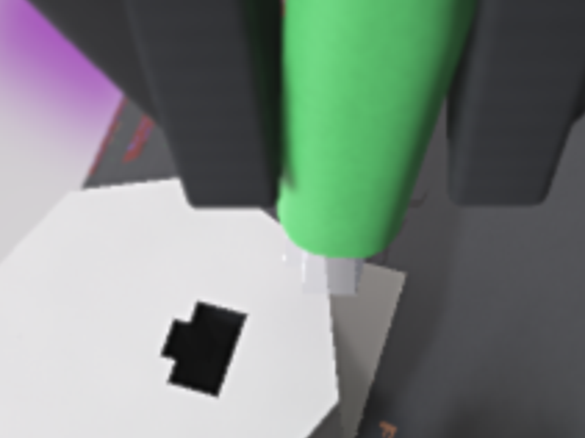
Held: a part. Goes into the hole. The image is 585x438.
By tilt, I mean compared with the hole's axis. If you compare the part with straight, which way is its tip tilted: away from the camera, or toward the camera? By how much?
Away from the camera, 4.0 degrees

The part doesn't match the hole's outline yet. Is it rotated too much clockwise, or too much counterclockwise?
It's rotated too much counterclockwise.

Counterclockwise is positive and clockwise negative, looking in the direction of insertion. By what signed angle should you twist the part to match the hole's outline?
-16.4°

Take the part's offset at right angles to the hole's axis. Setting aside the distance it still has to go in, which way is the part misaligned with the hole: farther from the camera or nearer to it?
Farther

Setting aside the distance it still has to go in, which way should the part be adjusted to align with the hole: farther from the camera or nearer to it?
Nearer

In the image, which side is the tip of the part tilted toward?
Left

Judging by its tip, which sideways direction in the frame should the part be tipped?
Right

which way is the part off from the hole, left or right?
right
